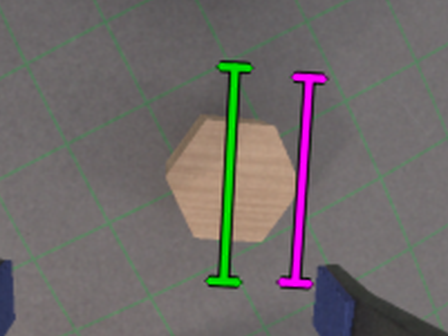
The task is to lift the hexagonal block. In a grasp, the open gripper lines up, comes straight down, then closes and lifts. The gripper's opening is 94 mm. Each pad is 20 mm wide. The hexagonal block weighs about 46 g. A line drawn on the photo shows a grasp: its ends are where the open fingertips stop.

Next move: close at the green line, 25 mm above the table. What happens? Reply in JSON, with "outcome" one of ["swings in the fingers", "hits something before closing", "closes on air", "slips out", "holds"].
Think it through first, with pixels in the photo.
Open fingertips: [223, 281] and [235, 67]
Way in: clear.
The fingers overlap it by 14 mm from their tips.
Width at the pads: 48 mm
Once gripped, the pads press on it head-on.
Weight: about 46 g
Center of mass: [229, 174], 0 mm horizontally from the middle of where it's gripped
The pads can hold that.
Answer: {"outcome": "holds"}
